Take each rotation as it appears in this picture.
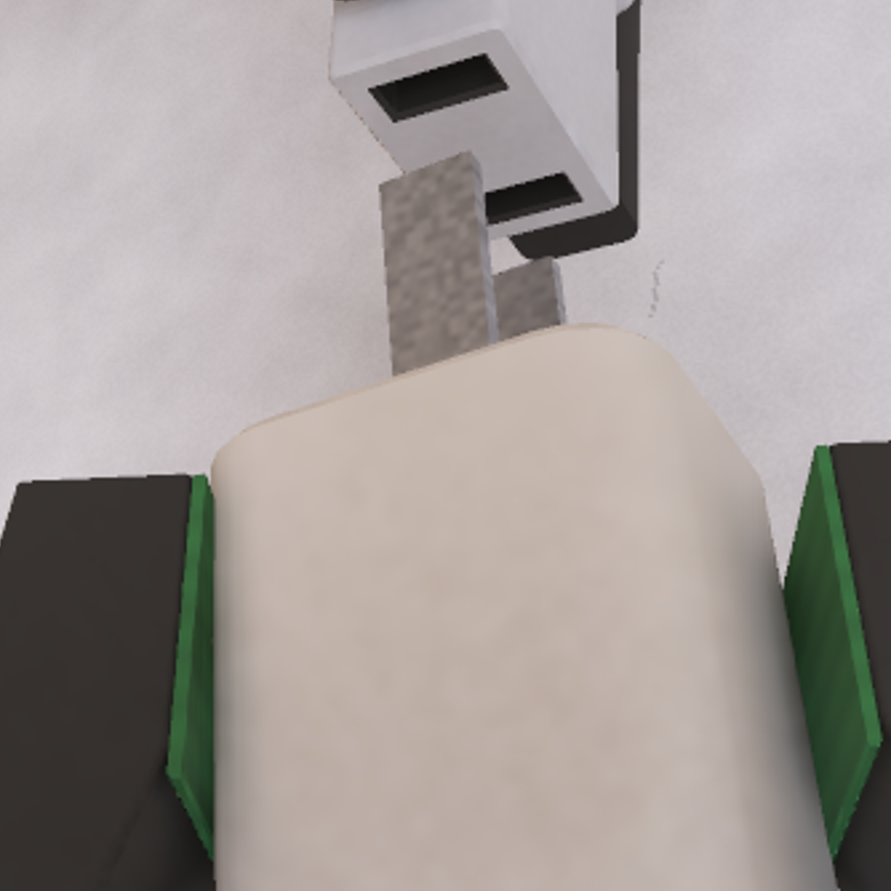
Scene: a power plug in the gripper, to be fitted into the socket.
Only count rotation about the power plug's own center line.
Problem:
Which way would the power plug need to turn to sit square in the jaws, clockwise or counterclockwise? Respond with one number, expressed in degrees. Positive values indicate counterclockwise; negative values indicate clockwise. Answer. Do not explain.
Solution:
-23.1
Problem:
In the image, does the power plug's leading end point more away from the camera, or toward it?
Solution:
Away
